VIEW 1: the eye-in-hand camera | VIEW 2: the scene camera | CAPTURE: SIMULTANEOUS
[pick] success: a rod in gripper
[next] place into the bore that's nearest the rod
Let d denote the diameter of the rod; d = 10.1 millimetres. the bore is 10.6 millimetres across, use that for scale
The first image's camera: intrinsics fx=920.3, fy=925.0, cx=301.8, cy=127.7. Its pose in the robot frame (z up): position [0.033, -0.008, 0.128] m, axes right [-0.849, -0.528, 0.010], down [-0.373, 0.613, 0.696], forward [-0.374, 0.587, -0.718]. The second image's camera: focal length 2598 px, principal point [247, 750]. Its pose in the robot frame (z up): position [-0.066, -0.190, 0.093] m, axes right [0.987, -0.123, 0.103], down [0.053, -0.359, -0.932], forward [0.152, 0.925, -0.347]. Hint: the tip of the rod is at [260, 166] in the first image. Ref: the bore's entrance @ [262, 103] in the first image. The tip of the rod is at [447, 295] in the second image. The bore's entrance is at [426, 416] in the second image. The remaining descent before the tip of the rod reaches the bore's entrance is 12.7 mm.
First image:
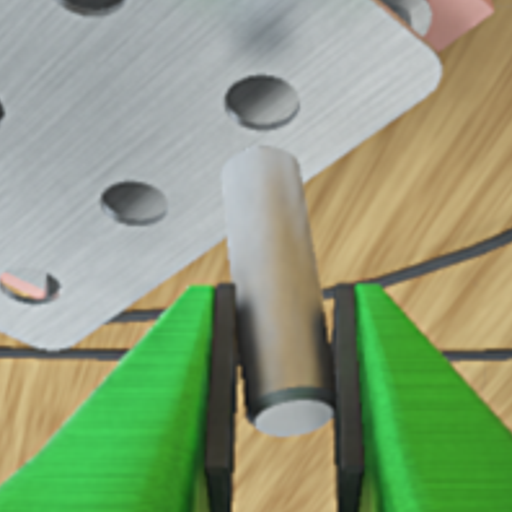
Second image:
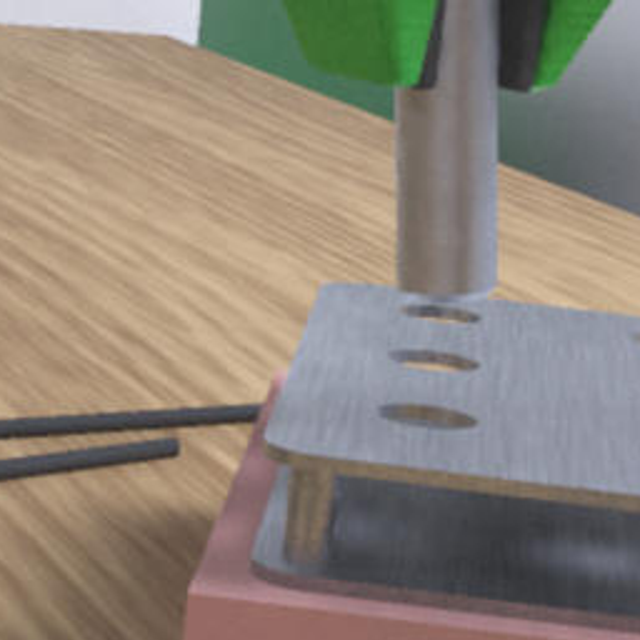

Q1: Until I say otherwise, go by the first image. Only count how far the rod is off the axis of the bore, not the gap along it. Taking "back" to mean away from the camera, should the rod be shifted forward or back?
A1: back

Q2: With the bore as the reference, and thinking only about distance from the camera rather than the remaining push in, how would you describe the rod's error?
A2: Closer to the camera than the target

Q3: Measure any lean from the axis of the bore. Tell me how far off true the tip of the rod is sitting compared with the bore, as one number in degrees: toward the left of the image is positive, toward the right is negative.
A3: 7°

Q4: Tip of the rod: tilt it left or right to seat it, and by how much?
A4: Right by 7°

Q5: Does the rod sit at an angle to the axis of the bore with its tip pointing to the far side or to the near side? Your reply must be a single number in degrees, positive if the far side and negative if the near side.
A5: -3

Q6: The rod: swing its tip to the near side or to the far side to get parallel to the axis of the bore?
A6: far side
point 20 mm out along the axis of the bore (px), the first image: [258, 214]
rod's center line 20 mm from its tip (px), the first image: [278, 301]
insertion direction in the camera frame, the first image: [-0.01, -0.70, 0.72]
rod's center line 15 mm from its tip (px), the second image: [446, 144]
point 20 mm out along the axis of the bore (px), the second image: [451, 221]
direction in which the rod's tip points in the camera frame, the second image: [0.03, 0.93, 0.38]
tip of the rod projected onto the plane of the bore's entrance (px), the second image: [431, 418]
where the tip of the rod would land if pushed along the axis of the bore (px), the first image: [262, 99]
